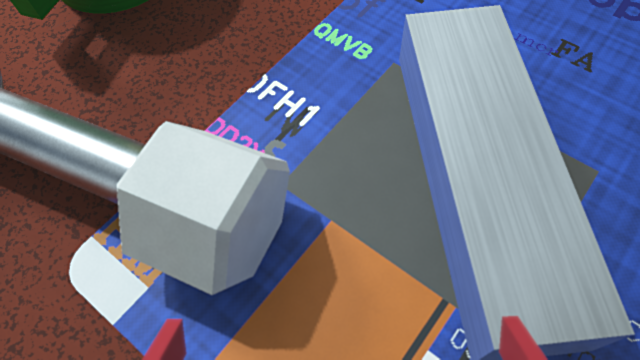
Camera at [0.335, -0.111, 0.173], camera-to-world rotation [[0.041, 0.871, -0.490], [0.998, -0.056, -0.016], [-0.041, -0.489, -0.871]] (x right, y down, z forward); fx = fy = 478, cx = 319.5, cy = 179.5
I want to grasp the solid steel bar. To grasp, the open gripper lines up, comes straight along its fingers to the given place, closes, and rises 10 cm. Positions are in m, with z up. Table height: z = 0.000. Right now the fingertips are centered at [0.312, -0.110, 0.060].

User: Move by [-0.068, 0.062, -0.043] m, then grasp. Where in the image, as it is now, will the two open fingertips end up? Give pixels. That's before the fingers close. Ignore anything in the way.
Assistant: [398, 165] and [593, 161]

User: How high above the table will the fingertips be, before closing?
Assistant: 0.018 m

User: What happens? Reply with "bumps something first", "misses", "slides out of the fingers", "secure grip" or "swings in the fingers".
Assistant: secure grip
